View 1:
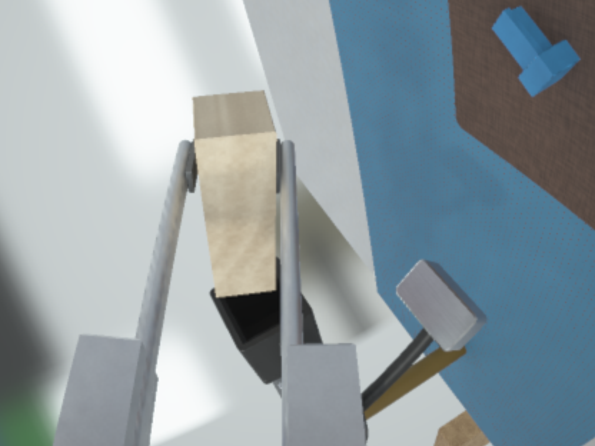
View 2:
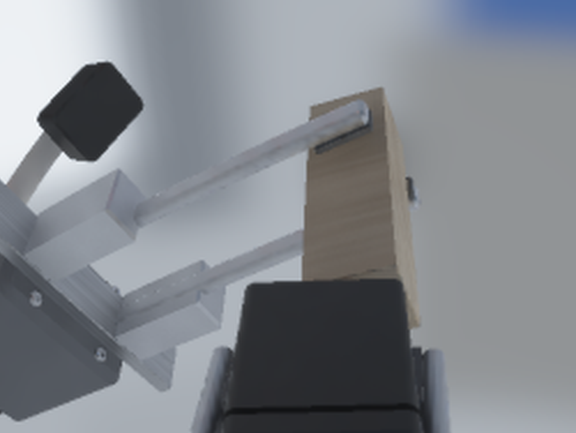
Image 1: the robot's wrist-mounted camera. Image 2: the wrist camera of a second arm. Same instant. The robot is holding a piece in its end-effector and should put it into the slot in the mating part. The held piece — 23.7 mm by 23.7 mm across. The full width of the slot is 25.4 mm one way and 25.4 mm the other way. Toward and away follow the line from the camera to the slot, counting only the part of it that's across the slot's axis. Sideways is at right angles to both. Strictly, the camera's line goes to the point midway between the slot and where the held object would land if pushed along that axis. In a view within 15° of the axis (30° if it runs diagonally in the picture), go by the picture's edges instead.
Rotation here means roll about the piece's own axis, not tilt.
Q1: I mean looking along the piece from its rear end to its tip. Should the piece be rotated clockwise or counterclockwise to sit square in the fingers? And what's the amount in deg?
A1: 10 degrees clockwise
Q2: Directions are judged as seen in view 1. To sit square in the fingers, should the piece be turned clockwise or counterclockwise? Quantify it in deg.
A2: 10 degrees clockwise
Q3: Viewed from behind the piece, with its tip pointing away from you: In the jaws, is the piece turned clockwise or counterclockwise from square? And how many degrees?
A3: 10 degrees counterclockwise
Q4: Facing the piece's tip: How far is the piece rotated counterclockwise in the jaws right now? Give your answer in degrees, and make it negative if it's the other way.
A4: -10
